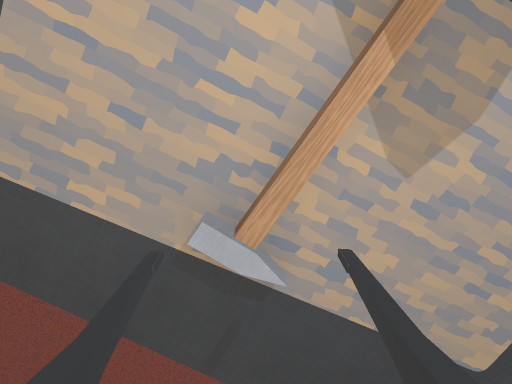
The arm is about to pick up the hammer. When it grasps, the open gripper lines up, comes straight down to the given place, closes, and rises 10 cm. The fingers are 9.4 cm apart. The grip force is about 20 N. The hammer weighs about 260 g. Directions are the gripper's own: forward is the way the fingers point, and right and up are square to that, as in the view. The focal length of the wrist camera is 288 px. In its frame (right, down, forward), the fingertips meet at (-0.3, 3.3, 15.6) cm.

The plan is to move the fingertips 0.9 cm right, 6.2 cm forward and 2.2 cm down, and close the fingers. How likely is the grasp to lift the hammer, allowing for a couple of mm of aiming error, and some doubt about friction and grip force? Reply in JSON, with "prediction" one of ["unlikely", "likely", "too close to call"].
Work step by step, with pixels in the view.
Open fingertips: (201, 237) and (323, 236)
Their height above the table: 0.9 cm
Way in: a finger hits the hammer at (198, 247).
Answer: {"prediction": "unlikely"}

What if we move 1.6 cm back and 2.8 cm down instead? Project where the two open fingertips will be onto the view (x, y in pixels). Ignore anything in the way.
(160, 316) and (341, 314)

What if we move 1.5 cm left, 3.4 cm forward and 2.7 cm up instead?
(150, 187) and (301, 187)

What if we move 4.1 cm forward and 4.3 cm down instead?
(185, 277) and (316, 276)

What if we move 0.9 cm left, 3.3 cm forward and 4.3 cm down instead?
(171, 283) and (306, 282)

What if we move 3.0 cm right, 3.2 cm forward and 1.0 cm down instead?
(225, 240) and (367, 240)

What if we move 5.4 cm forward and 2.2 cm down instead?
(188, 241) and (314, 241)

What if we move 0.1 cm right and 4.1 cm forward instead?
(182, 222) and (321, 221)

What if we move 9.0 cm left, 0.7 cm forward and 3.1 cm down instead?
(18, 294) and (179, 293)
